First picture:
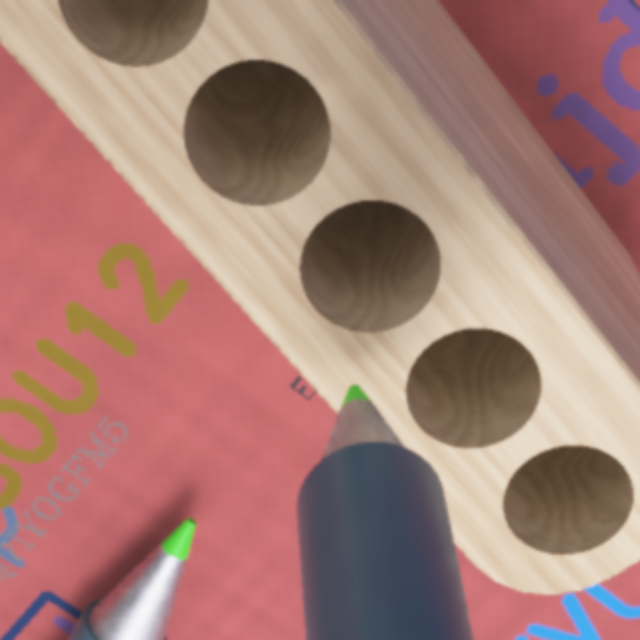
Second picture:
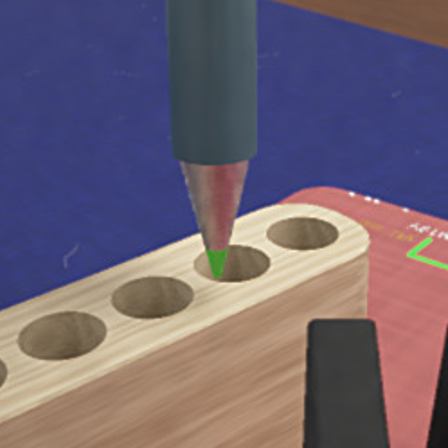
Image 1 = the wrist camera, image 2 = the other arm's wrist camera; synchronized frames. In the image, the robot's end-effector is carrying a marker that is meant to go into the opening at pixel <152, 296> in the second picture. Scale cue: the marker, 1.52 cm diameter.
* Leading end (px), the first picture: (354, 390)
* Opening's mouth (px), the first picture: (370, 268)
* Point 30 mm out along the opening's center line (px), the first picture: (370, 399)
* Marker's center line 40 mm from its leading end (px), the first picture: (382, 595)
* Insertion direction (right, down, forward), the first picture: [0.07, -0.63, 0.77]
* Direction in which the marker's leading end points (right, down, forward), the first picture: [0.00, -0.64, 0.77]
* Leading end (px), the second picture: (217, 275)
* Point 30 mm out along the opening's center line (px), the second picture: (142, 150)
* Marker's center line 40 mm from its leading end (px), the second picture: (212, 64)
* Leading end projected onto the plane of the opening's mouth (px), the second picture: (218, 299)
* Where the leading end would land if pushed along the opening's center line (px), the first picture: (354, 369)
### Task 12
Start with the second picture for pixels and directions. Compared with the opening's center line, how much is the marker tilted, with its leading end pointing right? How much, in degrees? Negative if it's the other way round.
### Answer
-1
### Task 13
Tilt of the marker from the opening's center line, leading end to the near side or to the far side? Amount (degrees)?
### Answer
Near side, 4°
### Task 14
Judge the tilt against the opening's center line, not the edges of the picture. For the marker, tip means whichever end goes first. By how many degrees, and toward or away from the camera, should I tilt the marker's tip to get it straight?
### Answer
4 degrees, away from the camera.
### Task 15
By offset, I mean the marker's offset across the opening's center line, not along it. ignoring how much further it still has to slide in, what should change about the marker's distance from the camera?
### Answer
make it farther
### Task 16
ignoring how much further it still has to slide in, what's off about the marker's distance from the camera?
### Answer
it's too close
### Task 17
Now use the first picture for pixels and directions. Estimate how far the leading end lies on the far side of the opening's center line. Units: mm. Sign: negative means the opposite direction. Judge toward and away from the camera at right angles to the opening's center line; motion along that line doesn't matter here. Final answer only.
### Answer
+12.4
